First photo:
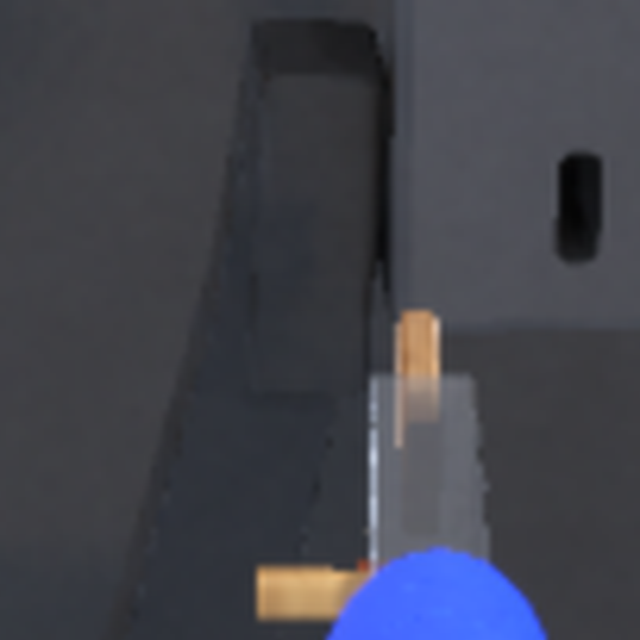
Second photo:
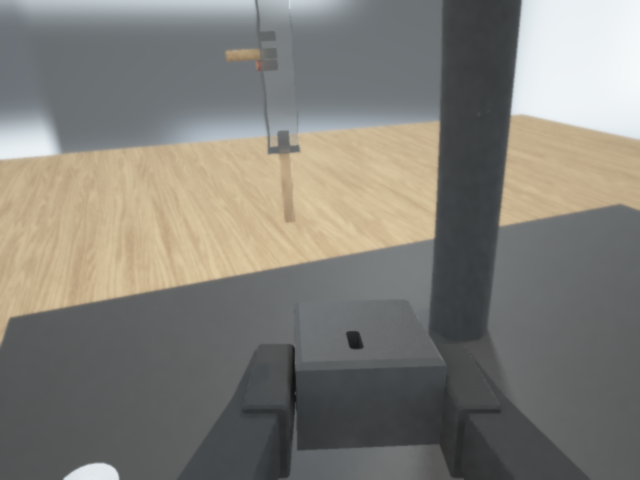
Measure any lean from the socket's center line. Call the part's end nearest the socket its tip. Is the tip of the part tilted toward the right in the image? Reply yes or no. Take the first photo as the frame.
yes

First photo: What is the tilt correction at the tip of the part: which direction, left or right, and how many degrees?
Left, 4°

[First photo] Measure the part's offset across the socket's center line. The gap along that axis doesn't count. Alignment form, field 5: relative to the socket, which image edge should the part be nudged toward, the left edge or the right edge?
Right edge

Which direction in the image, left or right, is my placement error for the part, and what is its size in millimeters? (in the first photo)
Left, 12 mm
